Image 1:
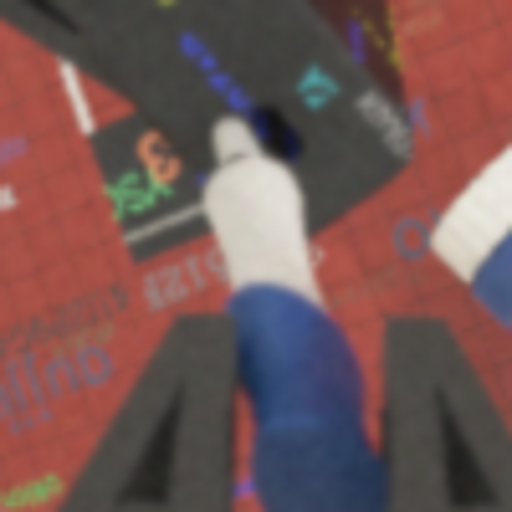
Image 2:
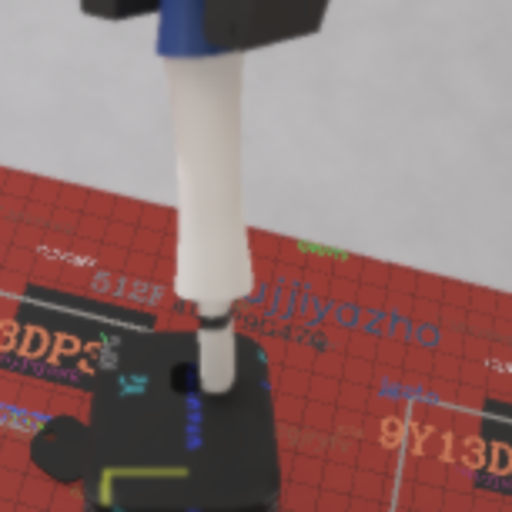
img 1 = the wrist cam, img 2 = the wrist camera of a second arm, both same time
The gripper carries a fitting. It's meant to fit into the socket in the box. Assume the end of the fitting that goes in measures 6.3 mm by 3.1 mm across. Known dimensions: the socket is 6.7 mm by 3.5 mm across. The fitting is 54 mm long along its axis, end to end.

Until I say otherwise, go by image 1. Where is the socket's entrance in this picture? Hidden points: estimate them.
(276, 134)
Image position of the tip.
(237, 145)
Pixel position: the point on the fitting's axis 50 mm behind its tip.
(322, 468)
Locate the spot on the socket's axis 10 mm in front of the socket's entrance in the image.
(275, 175)
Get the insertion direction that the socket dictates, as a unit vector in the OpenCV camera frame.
[-0.05, -0.29, 0.96]
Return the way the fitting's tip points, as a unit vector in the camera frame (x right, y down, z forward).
[-0.19, -0.38, 0.90]
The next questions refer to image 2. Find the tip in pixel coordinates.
(218, 381)
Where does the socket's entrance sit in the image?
(186, 378)
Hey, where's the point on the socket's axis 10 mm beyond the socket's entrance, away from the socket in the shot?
(187, 299)
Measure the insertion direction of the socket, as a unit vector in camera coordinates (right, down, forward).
[0.00, 0.87, 0.48]
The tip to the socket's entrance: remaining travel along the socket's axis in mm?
0.6 mm
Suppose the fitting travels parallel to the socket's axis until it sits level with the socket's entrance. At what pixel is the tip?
(218, 386)
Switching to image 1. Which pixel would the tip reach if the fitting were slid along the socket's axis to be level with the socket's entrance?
(238, 142)
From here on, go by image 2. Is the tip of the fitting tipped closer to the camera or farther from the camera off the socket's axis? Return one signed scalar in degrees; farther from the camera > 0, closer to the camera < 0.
-10
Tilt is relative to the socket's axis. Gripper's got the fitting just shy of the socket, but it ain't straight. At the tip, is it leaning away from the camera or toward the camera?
Toward
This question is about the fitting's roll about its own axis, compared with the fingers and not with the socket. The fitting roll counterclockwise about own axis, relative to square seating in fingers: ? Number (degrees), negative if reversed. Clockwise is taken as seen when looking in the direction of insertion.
28
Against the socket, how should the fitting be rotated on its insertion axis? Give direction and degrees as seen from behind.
Anticlockwise 11°
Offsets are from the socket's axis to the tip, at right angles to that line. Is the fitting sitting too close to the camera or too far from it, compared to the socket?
Too close
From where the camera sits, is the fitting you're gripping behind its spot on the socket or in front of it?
In front
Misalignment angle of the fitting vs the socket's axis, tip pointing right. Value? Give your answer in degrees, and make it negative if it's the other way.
3
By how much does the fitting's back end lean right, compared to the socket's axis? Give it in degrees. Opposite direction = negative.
-3
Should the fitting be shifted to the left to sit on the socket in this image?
Yes
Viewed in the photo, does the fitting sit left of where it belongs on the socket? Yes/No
No
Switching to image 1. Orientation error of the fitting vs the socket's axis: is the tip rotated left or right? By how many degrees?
left, 9°
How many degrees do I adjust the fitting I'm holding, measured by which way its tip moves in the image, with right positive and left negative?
9°
